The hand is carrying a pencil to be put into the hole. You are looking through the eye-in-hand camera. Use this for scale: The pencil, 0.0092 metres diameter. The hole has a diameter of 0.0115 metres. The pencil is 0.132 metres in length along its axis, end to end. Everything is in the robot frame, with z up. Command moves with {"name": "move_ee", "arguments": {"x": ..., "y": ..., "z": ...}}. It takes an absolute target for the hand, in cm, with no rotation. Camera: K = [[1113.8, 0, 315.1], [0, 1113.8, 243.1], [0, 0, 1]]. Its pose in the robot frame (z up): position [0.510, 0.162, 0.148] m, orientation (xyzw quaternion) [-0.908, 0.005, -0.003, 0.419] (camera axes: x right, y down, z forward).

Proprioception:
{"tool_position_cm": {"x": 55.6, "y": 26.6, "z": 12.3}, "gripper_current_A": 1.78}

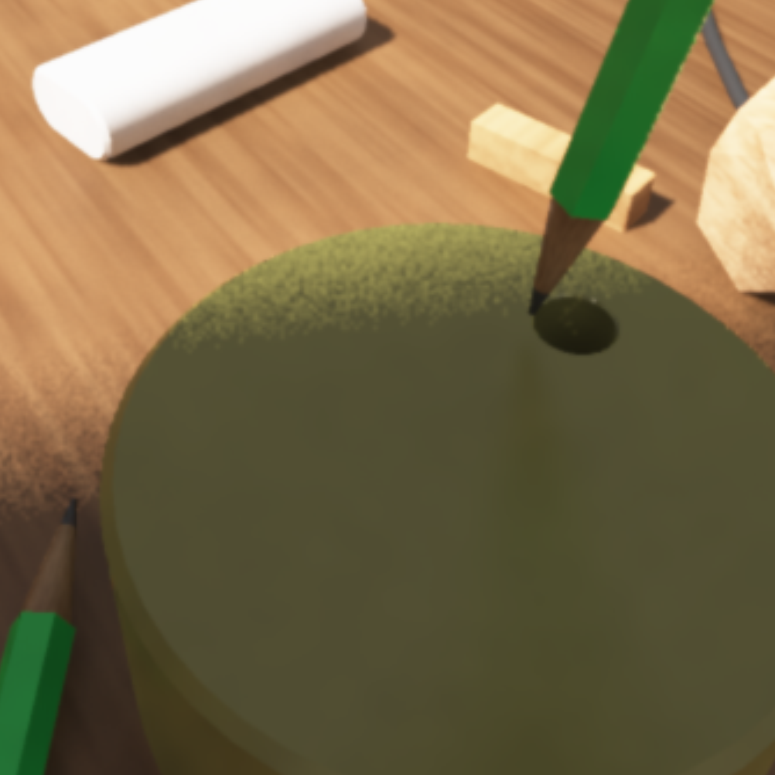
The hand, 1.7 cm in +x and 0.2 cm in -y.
{"name": "move_ee", "arguments": {"x": 57.3, "y": 26.4, "z": 12.3}}
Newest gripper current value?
1.78 A
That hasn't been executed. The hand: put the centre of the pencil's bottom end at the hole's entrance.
{"name": "move_ee", "arguments": {"x": 56.3, "y": 26.7, "z": 12.0}}
